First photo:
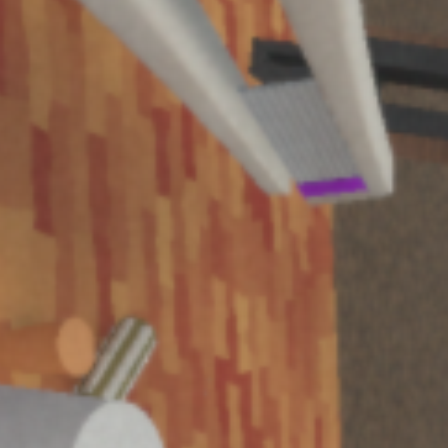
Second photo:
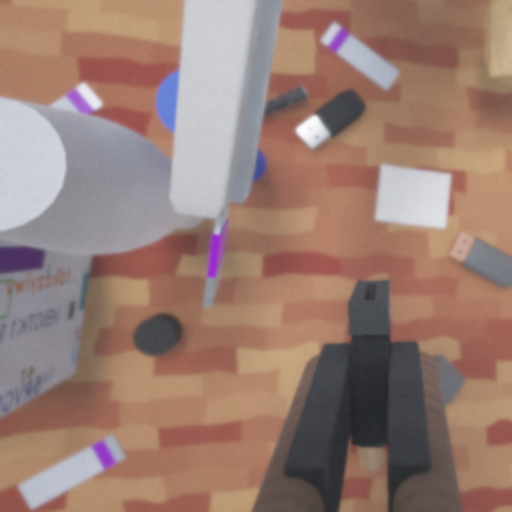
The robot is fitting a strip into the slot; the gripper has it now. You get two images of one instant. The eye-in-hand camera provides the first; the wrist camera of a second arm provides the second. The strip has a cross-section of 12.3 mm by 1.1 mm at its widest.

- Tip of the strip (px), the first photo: [345, 198]
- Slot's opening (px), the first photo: [299, 61]
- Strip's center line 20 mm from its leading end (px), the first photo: [321, 152]
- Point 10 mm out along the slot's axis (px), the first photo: [280, 42]
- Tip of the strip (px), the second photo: [212, 291]
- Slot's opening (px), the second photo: [371, 290]
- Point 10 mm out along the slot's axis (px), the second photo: [369, 232]
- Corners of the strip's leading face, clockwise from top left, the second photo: [213, 279], [220, 279], [211, 307], [202, 306]
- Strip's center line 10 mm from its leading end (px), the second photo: [221, 225]
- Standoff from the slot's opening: 2.9 mm
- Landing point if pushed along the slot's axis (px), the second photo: [213, 311]
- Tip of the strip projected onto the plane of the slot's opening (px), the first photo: [350, 201]
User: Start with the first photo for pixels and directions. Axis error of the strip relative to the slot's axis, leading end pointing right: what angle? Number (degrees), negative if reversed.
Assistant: -5
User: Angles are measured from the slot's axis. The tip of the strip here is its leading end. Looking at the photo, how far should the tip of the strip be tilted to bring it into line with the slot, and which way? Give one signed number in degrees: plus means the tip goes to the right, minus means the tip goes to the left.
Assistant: 5°
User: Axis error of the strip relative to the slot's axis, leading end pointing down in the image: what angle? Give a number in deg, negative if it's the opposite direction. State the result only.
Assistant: 10
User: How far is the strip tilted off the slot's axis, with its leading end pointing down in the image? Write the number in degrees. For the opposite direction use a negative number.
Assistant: 10
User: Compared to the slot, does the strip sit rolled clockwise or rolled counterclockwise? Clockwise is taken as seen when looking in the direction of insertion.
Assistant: Counterclockwise
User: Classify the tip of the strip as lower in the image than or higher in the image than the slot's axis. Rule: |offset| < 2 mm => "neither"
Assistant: Lower
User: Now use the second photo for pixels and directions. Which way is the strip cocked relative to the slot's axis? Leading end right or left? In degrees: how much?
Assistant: 10° left
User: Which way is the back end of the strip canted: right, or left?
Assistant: It's canted right.
